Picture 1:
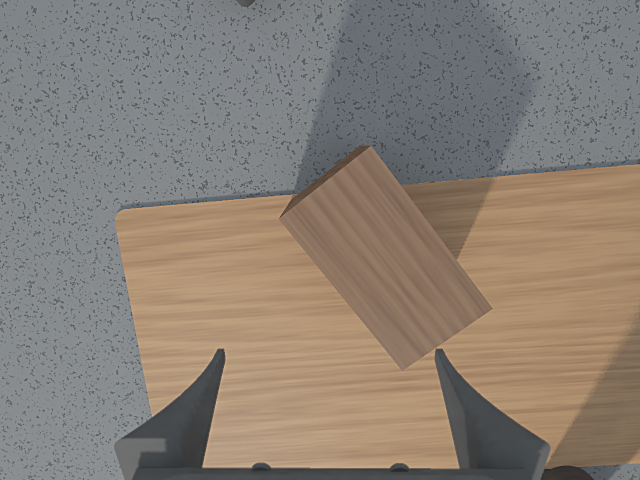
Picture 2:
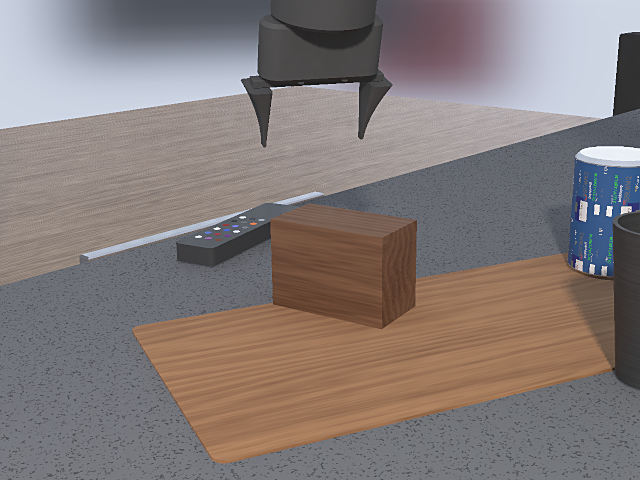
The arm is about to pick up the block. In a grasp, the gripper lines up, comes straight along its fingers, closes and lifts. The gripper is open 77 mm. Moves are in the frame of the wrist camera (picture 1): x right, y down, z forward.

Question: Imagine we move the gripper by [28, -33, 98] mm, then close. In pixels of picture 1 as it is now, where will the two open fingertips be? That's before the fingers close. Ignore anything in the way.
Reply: [308, 255] and [438, 254]

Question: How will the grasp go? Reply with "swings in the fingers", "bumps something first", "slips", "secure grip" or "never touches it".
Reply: bumps something first
